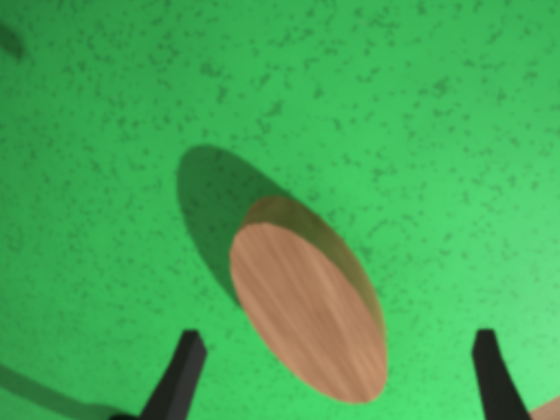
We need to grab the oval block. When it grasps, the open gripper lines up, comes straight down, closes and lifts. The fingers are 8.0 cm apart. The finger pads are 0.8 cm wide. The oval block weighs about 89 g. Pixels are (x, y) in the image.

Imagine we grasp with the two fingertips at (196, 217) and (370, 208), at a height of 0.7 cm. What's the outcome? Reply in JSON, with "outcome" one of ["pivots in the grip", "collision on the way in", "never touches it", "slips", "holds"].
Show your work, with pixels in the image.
Way in: clear.
The fingers overlap it by 1.8 cm from their tips.
They meet a corner or a slope.
That's too steep for friction to hold.
Answer: {"outcome": "slips"}
